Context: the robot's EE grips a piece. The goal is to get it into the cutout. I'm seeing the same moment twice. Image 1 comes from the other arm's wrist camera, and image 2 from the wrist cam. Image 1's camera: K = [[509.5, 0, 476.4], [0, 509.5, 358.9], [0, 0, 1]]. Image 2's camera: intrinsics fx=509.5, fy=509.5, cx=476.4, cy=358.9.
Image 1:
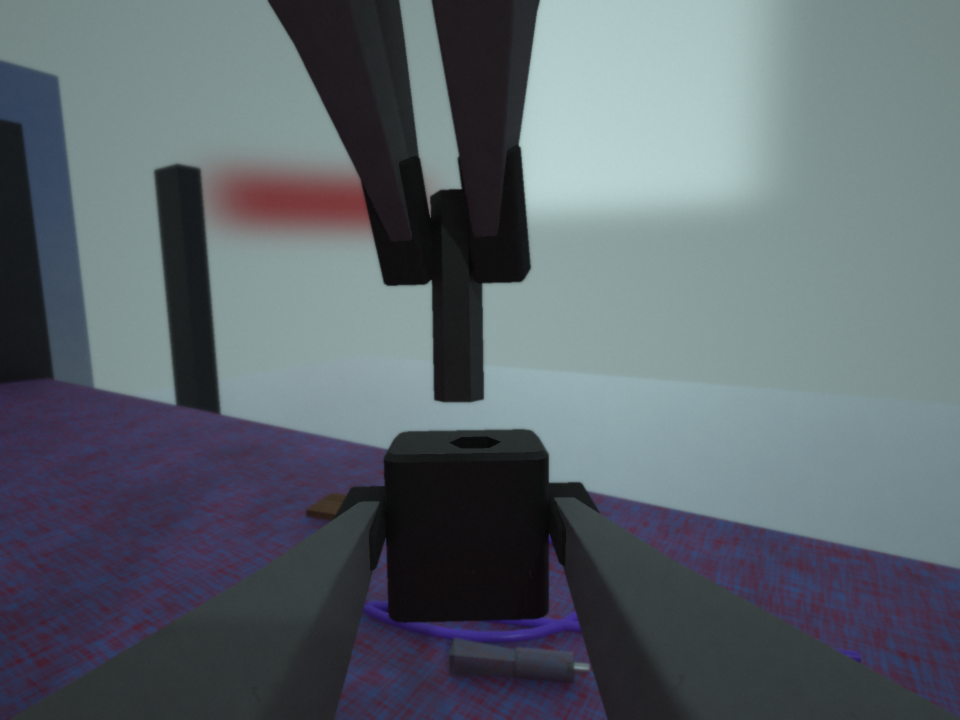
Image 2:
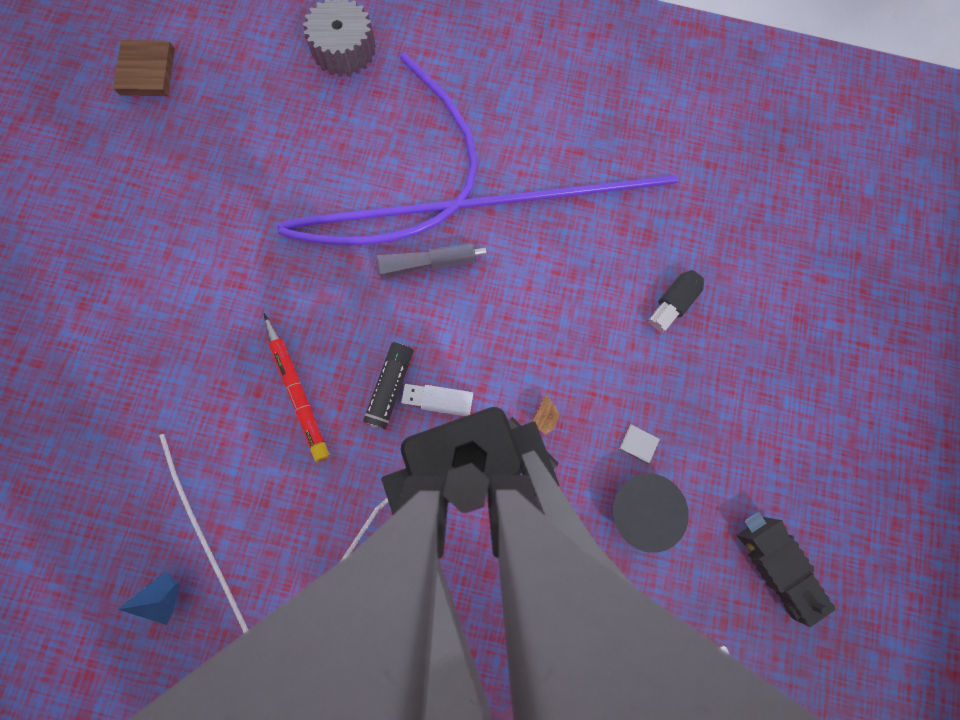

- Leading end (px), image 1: (459, 399)
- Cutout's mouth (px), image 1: (475, 442)
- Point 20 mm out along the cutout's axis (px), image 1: (473, 347)
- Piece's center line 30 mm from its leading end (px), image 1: (456, 240)
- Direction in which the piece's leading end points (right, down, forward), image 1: [0.02, 1.00, 0.03]
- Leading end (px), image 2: (470, 494)
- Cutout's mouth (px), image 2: (469, 459)
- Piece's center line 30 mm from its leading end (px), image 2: (467, 489)
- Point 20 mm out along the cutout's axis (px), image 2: (469, 455)
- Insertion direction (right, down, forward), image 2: [-0.01, 0.24, 0.97]
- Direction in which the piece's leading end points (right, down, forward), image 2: [0.01, 0.29, 0.96]
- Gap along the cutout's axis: 10.7 mm
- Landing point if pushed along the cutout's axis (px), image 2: (470, 494)
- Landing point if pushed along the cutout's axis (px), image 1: (459, 454)
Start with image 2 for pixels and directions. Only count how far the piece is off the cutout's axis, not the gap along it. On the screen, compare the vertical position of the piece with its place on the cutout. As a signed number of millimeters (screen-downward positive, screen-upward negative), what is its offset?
+9.8 mm
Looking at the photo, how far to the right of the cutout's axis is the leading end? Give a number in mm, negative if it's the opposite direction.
0.3
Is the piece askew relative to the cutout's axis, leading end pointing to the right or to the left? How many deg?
Right, 1°
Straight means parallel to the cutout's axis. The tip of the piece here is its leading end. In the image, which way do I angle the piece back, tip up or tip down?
Tip up
